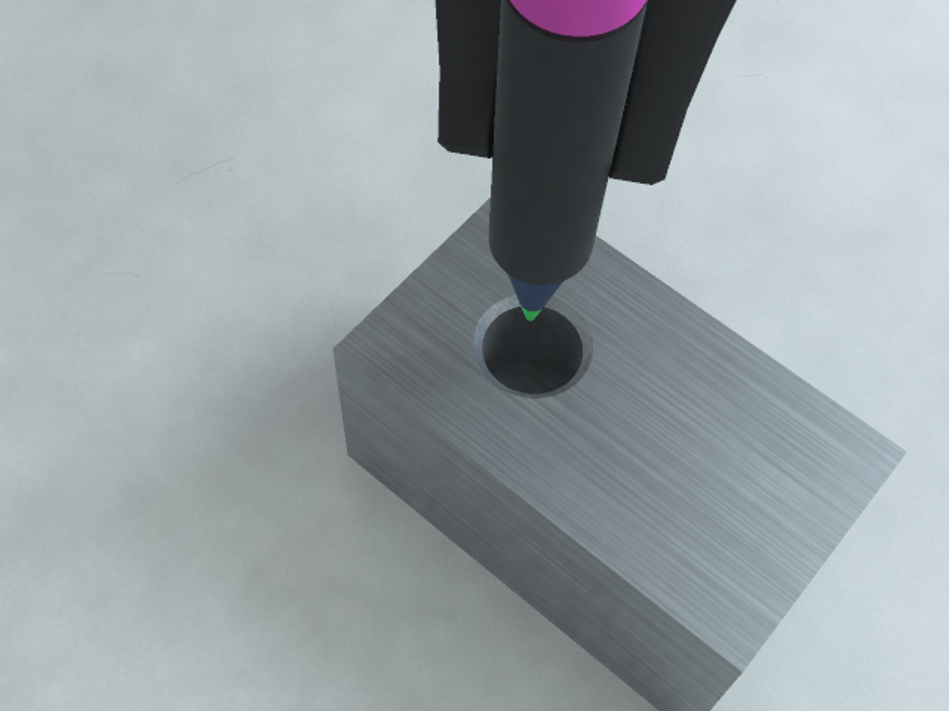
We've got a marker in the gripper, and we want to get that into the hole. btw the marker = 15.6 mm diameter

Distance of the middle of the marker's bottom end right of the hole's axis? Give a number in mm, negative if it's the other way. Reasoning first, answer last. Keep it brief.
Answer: Bottom at [530, 316], hole at [533, 344]
Gap along the axis ≈ 11.1 mm
Pushed straight in, it lands at [526, 347]
Its miss has a component of 6.7 px left
Scale that way ≈ 5.69 px/mm
Offset = 6.7 / 5.69 = 1.2 mm
Answer: -1.2
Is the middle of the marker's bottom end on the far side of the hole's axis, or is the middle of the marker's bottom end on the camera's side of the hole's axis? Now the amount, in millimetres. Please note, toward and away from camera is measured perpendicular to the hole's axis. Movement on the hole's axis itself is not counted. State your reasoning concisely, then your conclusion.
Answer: Bottom at [530, 316], hole at [533, 344]
Gap along the axis ≈ 11.1 mm
Pushed straight in, it lands at [526, 347]
Its miss has a component of 4.4 px towards the camera
Scale that way ≈ 4.96 px/mm
Offset = 4.4 / 4.96 = 0.9 mm
Answer: Camera's side, 0.9 mm
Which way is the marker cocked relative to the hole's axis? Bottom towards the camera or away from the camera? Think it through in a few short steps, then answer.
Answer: Bottom at [530, 316]
50 mm back along its center line: [551, 161]
If it were straight, that would be at [556, 129]
The difference has a component of 31.4 px towards the camera
At about 6.01 px/mm, that's 31.4 / 6.01 = 5.2 mm
Its top leans asin(5.2 / 50) = 6° that way, so its bottom points away from the camera
Answer: Away
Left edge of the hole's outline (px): [482, 337]
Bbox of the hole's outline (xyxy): [482, 300, 583, 389]
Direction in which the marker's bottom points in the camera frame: [-0.01, 0.39, 0.92]
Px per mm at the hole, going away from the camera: 5.0
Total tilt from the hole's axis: 6 degrees
